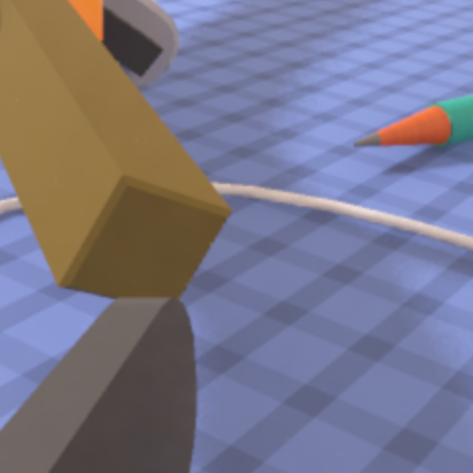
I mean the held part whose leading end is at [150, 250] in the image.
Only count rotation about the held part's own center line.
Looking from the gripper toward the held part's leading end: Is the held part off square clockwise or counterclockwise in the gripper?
clockwise
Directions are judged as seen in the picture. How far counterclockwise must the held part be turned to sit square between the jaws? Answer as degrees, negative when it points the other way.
-10
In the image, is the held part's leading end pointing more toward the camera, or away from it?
toward
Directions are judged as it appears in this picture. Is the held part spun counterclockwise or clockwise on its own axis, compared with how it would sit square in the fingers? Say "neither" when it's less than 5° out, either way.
counterclockwise
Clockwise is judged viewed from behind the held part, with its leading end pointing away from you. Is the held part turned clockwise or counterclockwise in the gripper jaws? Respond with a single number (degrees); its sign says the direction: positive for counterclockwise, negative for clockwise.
-10
